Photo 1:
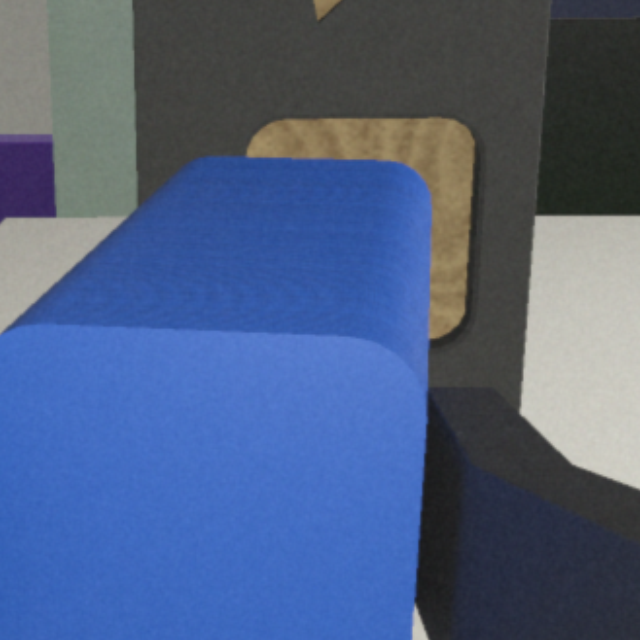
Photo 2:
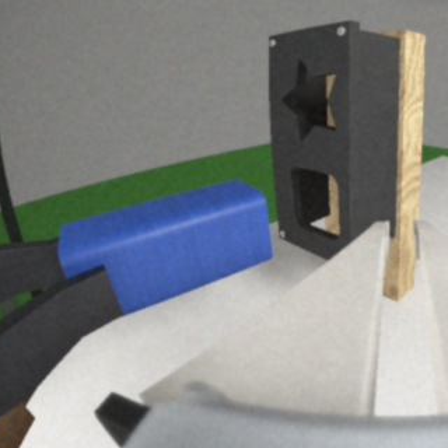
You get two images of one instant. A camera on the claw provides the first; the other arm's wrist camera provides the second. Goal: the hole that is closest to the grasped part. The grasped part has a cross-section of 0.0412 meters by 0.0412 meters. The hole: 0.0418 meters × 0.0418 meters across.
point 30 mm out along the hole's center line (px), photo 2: (274, 217)
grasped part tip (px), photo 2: (251, 218)
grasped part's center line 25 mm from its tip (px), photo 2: (213, 230)

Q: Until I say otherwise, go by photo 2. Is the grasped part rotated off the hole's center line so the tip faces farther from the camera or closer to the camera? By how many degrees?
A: 5° closer

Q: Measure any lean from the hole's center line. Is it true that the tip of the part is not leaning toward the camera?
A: No
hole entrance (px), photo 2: (312, 203)
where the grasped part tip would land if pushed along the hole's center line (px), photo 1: (292, 244)

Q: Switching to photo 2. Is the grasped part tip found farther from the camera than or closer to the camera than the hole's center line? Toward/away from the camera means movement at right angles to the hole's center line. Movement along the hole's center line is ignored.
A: farther
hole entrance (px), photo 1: (360, 237)
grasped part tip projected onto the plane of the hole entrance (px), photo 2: (300, 200)

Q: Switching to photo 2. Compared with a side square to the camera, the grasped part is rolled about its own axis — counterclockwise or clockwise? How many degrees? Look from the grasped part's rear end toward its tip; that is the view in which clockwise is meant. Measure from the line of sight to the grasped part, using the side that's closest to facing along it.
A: 25° clockwise
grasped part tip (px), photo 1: (294, 290)
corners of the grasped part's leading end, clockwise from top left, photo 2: (233, 176), (265, 193), (274, 263), (241, 237)
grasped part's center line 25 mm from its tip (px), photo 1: (278, 329)

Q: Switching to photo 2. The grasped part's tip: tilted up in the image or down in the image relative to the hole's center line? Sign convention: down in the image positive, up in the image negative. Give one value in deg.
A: 2

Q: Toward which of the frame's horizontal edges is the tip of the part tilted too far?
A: Toward the bottom edge

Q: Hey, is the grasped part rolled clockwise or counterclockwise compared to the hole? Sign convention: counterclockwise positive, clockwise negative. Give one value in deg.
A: -1

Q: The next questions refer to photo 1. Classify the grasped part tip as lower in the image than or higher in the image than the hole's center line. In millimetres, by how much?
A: 1 mm lower
